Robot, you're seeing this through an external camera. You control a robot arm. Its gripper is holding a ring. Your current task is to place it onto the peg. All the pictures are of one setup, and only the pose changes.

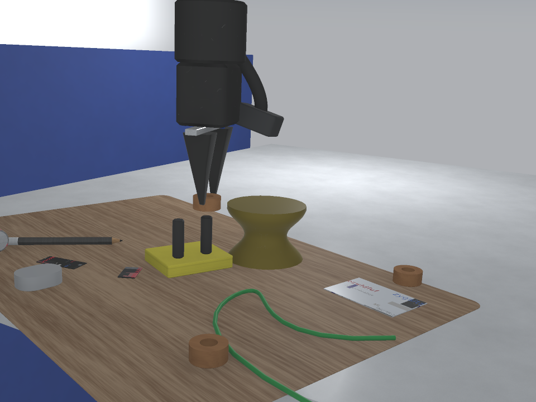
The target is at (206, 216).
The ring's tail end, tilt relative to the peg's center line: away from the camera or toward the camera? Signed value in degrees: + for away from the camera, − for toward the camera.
0
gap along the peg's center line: 8.8 mm

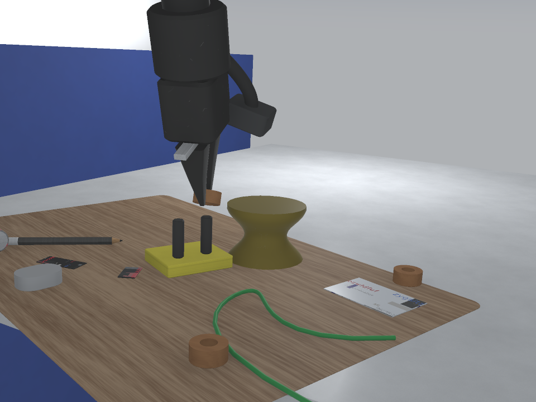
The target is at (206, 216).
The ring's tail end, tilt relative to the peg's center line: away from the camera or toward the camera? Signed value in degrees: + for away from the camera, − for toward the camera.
20
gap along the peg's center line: 12.6 mm

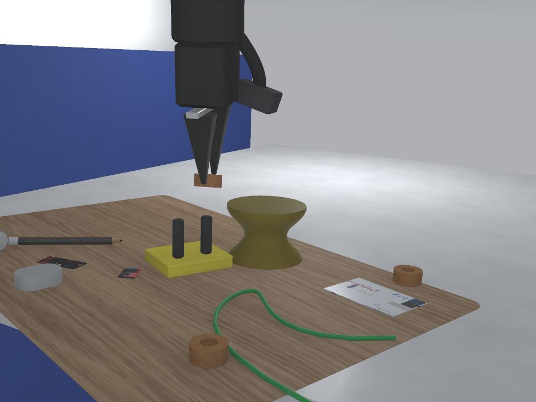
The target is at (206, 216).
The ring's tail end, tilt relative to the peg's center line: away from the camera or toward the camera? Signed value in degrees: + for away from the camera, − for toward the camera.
11
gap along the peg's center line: 30.7 mm

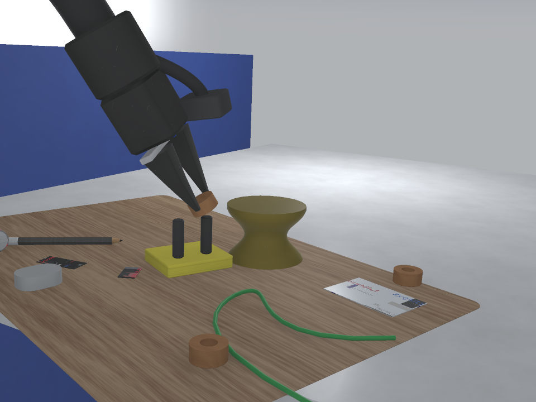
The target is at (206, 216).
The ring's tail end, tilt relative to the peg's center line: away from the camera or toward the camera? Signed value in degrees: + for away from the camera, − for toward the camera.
-6
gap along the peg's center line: 8.3 mm

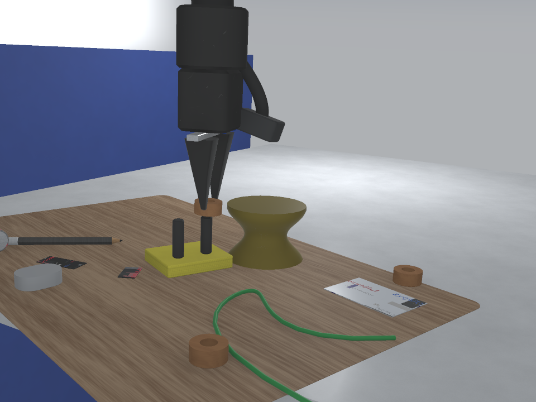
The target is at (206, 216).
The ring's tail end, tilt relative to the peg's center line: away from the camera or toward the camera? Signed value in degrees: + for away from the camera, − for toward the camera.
0
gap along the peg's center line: 3.1 mm

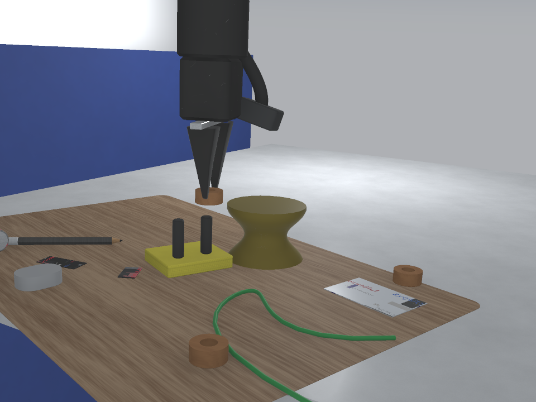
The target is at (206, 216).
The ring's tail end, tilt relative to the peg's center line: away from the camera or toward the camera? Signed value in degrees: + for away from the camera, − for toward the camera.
0
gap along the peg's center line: 14.2 mm

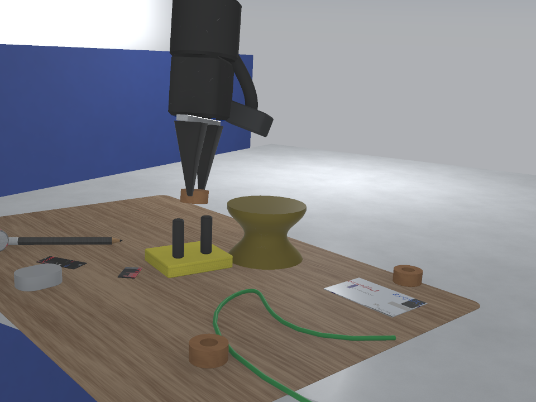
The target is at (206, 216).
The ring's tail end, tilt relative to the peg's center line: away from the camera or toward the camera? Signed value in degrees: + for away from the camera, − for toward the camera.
8
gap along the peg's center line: 14.1 mm

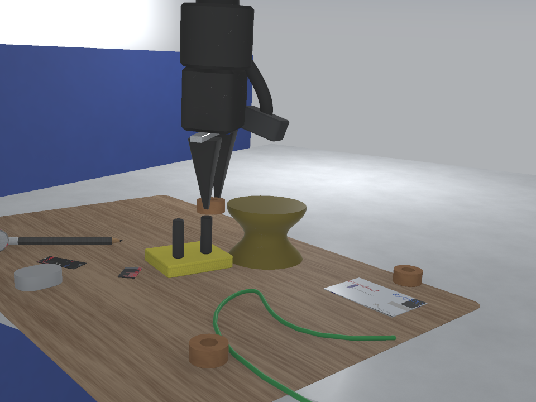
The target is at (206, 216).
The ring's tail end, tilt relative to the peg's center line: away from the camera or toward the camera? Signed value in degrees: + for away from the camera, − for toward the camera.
3
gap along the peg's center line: 5.2 mm
